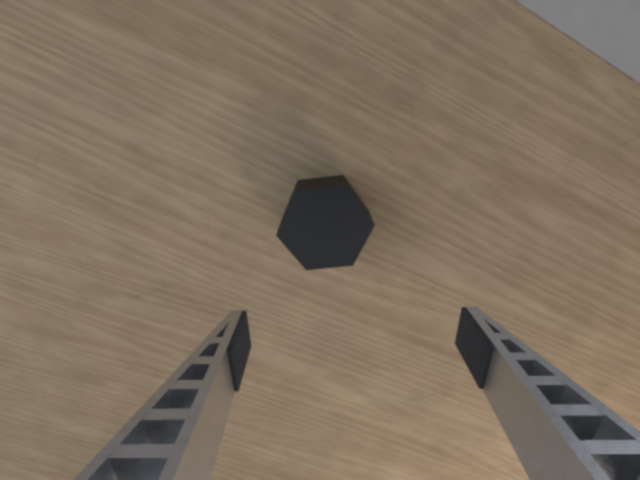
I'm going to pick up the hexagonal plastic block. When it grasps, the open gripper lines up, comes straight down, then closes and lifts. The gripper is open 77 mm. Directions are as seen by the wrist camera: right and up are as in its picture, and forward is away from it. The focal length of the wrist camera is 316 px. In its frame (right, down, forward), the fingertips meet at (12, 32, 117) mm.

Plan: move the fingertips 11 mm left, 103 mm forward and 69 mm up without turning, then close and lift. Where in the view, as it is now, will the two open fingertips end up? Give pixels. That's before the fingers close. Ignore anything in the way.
(266, 187) and (376, 185)

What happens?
The fingers miss it, and close on air.

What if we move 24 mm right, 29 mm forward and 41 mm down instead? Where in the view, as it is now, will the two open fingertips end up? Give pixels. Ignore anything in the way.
(315, 398) and (483, 396)

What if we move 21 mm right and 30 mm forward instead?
(308, 310) and (474, 308)
